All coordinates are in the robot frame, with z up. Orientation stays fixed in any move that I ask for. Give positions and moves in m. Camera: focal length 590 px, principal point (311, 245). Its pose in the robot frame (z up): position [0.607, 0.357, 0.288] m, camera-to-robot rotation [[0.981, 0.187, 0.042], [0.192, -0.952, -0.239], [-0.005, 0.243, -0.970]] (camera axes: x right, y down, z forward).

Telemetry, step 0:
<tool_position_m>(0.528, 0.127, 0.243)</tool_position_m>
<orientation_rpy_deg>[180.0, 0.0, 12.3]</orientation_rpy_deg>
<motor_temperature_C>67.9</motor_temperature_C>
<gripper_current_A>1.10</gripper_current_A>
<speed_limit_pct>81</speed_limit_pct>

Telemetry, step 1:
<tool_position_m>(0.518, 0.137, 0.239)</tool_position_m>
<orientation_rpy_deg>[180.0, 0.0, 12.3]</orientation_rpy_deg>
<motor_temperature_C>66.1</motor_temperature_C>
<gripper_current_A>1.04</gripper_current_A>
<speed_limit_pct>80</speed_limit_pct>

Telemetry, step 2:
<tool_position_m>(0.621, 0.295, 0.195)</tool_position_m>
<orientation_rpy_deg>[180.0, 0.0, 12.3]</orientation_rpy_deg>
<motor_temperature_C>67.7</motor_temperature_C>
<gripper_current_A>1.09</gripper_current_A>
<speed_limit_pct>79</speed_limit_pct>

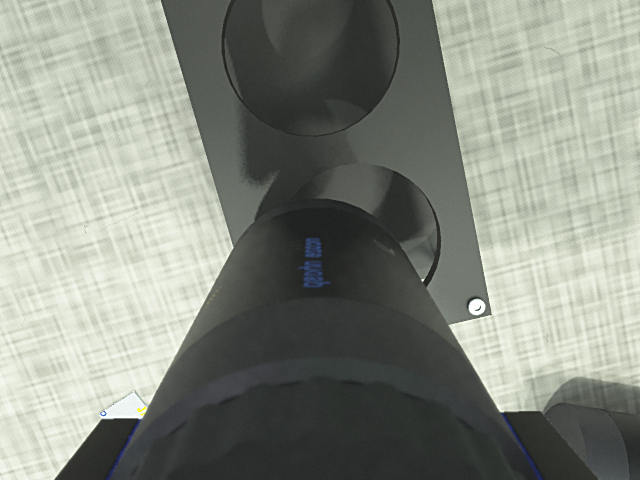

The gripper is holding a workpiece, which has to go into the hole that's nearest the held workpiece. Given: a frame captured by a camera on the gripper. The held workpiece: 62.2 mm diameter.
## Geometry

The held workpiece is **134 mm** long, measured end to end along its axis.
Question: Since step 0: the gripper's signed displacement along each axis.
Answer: (0.093, 0.168, -0.048)
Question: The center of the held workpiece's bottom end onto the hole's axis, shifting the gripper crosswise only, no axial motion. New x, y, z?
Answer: (0.635, 0.305, 0.195)
